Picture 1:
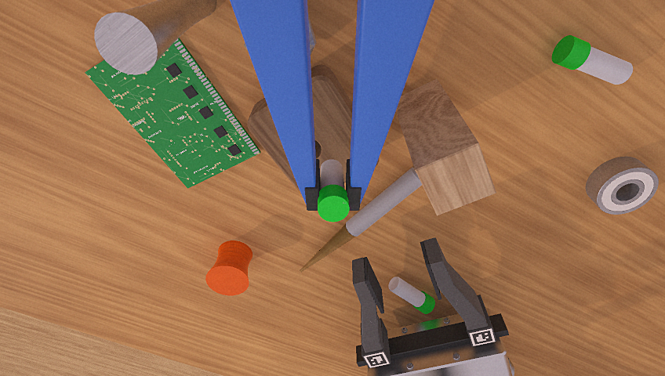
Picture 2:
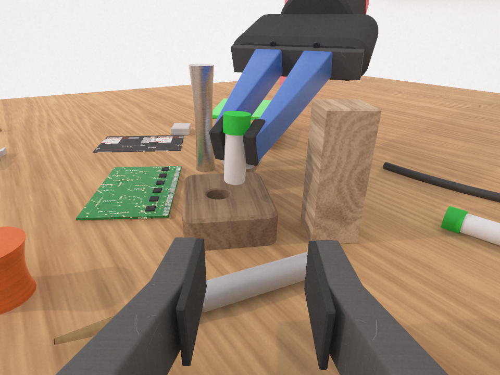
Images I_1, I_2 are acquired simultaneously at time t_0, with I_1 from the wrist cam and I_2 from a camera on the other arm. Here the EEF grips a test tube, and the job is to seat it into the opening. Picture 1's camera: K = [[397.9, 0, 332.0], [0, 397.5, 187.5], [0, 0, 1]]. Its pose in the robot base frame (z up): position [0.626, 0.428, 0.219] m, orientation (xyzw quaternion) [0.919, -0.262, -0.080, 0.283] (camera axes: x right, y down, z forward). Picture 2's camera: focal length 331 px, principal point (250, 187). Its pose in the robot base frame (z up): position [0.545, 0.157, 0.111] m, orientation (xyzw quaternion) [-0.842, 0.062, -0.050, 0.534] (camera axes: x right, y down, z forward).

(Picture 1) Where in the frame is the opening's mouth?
(308, 150)

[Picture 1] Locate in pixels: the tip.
(331, 168)

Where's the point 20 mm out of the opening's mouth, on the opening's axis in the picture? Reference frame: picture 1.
(306, 168)

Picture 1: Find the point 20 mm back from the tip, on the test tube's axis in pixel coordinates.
(332, 187)

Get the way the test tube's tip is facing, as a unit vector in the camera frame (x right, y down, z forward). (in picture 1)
[-0.03, -0.53, 0.85]

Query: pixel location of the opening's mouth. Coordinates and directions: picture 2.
(218, 193)

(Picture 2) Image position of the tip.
(234, 181)

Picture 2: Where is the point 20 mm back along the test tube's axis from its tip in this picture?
(235, 147)

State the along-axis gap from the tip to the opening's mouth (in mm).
12.6

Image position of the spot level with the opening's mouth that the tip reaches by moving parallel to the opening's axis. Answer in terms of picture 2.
(234, 200)

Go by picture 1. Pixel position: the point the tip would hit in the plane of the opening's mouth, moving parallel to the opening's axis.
(331, 157)

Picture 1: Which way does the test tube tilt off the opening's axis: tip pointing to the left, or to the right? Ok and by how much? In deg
1 deg left

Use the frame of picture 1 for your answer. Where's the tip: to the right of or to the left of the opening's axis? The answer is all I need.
Right

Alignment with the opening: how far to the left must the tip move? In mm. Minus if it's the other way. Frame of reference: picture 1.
+13.3

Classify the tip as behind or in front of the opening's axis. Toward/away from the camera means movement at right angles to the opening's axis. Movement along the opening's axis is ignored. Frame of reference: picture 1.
Behind

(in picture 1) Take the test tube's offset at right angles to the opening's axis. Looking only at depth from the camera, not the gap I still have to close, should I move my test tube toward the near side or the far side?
Toward the near side.
